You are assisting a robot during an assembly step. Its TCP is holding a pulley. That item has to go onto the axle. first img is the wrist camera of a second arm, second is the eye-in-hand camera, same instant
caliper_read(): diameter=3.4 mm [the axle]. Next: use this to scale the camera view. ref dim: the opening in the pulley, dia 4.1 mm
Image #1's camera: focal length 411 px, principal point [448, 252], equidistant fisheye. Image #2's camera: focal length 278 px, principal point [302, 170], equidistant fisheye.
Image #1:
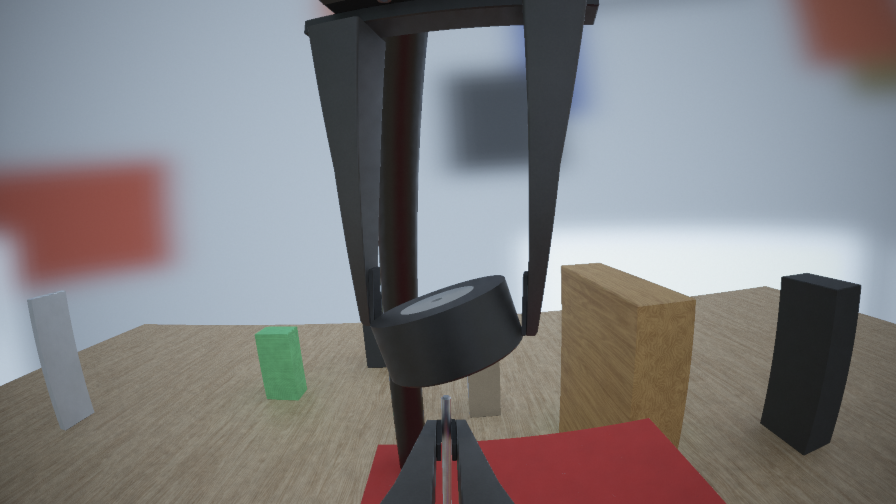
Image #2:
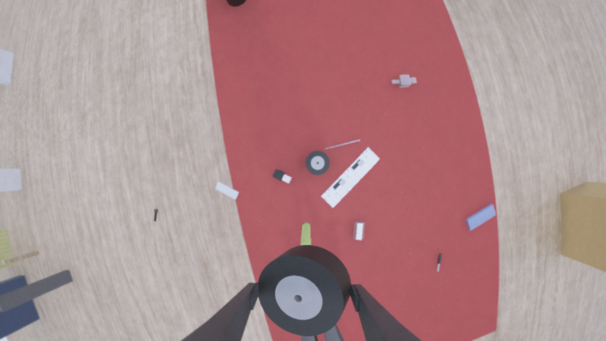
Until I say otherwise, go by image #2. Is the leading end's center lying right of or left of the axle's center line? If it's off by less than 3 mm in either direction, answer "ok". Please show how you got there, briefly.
Leading end at [311, 283], axle at [304, 275]
Gap along the axis ≈ 14.7 mm
Pushed straight on, it lands at [310, 273]
Its miss has a component of 6.2 px right
Scale that way ≈ 1.65 px/mm
Offset = 6.2 / 1.65 = 3.8 mm
Answer: right
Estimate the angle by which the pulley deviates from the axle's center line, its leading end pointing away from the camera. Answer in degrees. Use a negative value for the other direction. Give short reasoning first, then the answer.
Leading end at [311, 283]
10 mm back along its center line: [304, 290]
If it were straight, that would be at [311, 290]
The difference has a component of 0.4 px away from the camera
At about 1.69 px/mm, that's 0.4 / 1.69 = 0.2 mm
Its rear end leans asin(0.2 / 10) = 1° that way, so its leading end points towards the camera
Answer: -1
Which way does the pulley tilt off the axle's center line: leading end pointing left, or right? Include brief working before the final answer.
Leading end at [311, 283]
10 mm back along its center line: [304, 290]
If it were straight, that would be at [311, 290]
The difference has a component of 6.3 px left
At about 1.92 px/mm, that's 6.3 / 1.92 = 3.3 mm
Its rear end leans asin(3.3 / 10) = 19° that way, so its leading end points right
Answer: right
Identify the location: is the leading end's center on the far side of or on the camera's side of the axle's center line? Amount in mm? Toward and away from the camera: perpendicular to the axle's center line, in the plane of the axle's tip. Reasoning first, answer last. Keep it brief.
Image #2: leading end at [311, 283], axle at [304, 275]
Image #1: leading end at [457, 355], axle at [446, 396]
Let g be the gap along the axis, d the offset away from image #2's camera, and s the offset to the right in image #2
s ≈ 3.7 mm
In image #2 it looks 4.3 mm out along the axis: 0.37 g + 0.93 d - 0.03 s = 4.3
In image #1 it looks 13.3 mm out along the axis: 0.9 g - 0.43 d - 0.09 s = 13.3
Solving: g = 14.6 mm, d = -1.1 mm
Answer: camera's side, 1.1 mm
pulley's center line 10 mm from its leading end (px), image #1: [447, 328]
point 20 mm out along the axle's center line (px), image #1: [445, 341]
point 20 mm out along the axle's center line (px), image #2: [304, 288]
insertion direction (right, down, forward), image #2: [0.02, 0.00, 1.00]
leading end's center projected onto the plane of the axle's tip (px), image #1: [457, 395]
